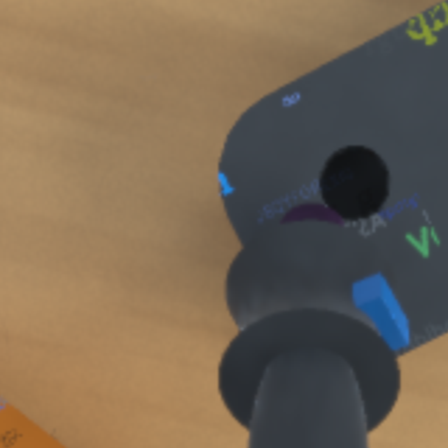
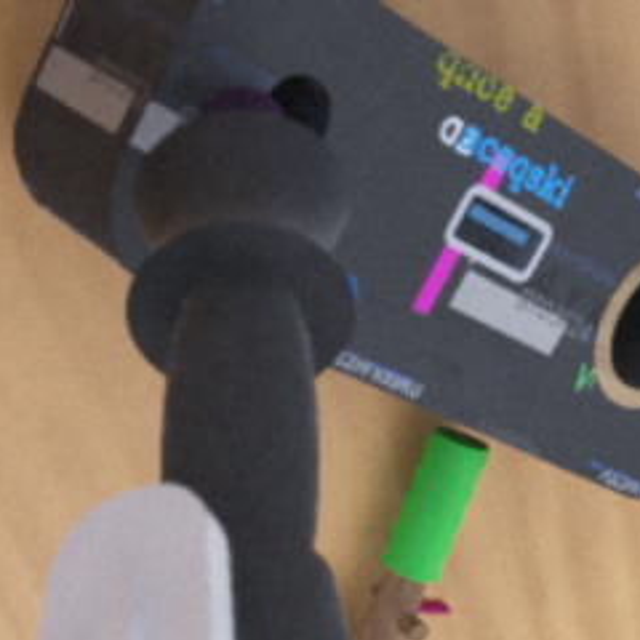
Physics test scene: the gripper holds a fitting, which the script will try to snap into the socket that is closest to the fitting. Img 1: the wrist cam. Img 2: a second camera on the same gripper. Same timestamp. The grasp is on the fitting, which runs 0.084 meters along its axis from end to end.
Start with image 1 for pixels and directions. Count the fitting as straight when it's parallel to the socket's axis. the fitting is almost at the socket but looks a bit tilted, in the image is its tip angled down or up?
its tip is angled up.
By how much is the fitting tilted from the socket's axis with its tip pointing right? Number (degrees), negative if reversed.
-0.2
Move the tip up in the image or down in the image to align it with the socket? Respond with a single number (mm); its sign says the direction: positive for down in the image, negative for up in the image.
-5.5
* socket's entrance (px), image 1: (355, 183)
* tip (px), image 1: (312, 230)
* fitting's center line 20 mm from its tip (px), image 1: (310, 337)
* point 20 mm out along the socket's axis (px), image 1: (356, 177)
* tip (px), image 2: (241, 121)
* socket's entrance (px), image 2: (294, 119)
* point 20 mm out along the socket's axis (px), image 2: (410, 179)
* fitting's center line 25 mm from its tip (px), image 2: (241, 295)
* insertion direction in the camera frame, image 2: [-0.51, -0.49, 0.71]
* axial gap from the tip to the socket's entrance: 2.3 mm
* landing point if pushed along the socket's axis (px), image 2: (229, 115)
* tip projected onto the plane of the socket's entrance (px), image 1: (312, 230)
